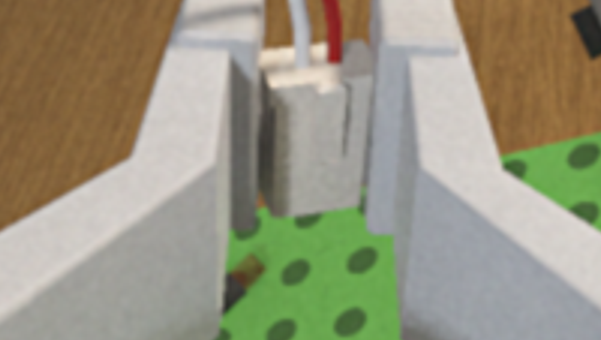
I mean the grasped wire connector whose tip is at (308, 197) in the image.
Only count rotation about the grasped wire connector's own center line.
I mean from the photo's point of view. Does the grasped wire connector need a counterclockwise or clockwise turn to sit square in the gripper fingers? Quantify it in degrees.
Clockwise, 18°
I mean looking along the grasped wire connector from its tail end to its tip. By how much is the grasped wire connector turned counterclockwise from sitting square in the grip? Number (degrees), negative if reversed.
18
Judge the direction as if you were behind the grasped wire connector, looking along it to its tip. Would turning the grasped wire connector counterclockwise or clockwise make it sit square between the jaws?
Clockwise
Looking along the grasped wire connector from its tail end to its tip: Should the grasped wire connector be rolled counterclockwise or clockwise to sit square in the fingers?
Clockwise
